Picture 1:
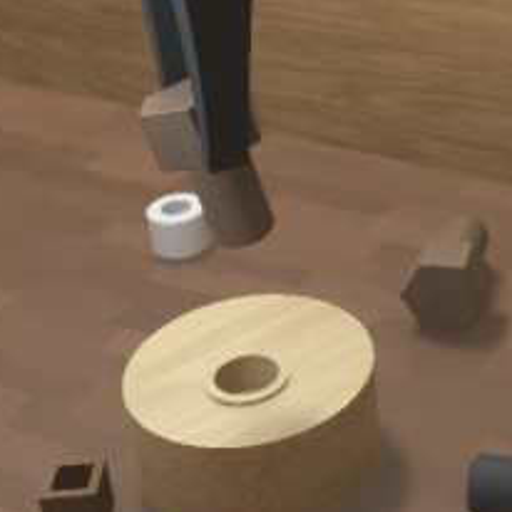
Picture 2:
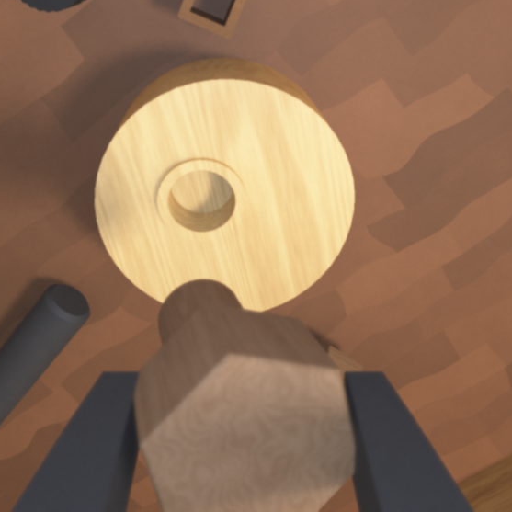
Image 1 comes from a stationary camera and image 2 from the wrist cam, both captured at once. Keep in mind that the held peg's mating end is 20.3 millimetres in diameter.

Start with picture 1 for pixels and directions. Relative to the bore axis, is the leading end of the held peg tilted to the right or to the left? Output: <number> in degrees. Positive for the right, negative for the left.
12
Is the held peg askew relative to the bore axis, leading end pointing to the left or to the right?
Right
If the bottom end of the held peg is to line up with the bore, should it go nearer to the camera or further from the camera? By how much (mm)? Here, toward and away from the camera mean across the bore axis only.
Nearer, 1.5 mm
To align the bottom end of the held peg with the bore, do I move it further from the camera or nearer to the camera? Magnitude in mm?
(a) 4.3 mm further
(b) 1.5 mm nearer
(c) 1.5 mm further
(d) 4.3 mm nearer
b
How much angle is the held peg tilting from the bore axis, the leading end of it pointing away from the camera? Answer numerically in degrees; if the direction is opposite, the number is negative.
-9
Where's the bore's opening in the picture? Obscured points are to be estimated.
(246, 374)
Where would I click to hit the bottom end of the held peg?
(247, 236)
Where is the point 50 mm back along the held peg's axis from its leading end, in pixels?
(193, 97)
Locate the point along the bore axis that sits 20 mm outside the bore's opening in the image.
(239, 326)
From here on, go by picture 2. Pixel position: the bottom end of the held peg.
(198, 315)
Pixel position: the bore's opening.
(201, 201)
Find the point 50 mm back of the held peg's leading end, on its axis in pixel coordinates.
(254, 449)
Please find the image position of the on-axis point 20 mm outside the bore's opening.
(200, 229)
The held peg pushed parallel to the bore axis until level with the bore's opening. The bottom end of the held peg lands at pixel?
(202, 219)
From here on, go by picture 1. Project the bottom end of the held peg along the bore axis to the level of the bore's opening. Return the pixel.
(264, 368)
